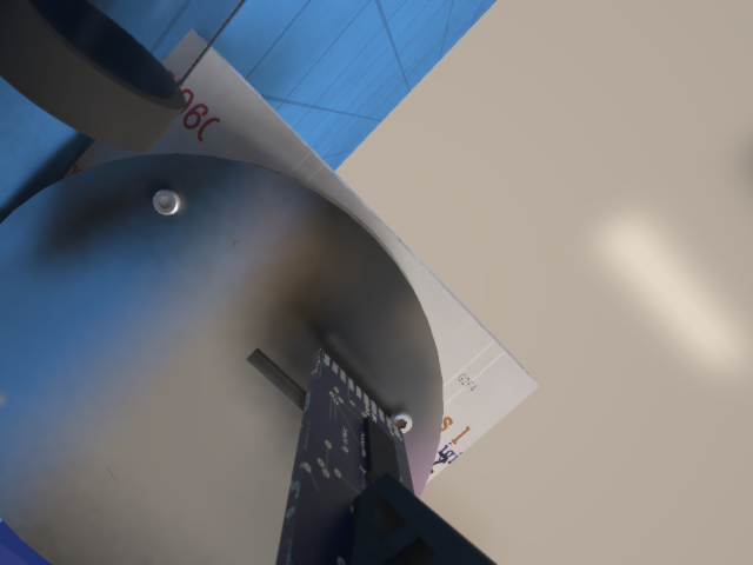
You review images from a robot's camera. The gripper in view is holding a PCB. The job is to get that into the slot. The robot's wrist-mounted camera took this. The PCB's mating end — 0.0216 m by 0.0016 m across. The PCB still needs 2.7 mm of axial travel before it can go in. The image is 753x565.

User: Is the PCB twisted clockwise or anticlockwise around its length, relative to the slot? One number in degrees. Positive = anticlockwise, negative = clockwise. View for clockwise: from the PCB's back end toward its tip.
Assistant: -4

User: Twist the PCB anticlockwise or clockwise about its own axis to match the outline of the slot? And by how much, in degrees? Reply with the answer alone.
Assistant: Anticlockwise, 4°

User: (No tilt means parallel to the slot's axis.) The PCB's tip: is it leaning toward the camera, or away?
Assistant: toward

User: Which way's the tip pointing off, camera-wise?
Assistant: Toward the camera.

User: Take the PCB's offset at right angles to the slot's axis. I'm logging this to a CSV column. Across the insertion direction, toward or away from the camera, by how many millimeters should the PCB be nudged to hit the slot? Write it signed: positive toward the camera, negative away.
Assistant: -3.8

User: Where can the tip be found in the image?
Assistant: (359, 393)

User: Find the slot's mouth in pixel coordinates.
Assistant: (298, 396)

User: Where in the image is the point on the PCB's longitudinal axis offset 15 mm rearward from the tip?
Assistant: (361, 441)

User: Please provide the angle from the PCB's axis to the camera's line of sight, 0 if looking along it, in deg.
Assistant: 27°

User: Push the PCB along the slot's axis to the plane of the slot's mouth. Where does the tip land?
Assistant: (359, 387)

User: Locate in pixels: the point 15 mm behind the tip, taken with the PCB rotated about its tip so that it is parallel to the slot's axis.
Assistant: (357, 438)
